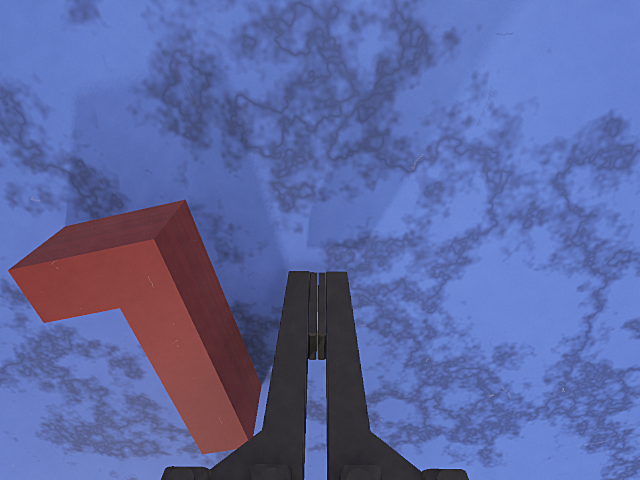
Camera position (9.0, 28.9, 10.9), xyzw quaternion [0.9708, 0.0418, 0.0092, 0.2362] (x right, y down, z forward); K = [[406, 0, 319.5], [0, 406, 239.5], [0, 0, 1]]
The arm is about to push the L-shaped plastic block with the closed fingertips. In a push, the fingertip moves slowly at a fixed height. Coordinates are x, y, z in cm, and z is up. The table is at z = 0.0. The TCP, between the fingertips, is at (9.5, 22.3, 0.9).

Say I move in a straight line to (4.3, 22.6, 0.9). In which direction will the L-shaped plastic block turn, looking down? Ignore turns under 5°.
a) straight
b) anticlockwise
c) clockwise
b

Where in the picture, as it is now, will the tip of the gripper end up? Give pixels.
(134, 261)

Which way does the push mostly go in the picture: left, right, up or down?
left

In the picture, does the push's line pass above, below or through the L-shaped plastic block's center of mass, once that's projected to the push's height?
Above it

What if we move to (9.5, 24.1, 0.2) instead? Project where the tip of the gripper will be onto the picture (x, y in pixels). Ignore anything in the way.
(323, 218)

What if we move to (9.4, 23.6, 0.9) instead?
(315, 243)
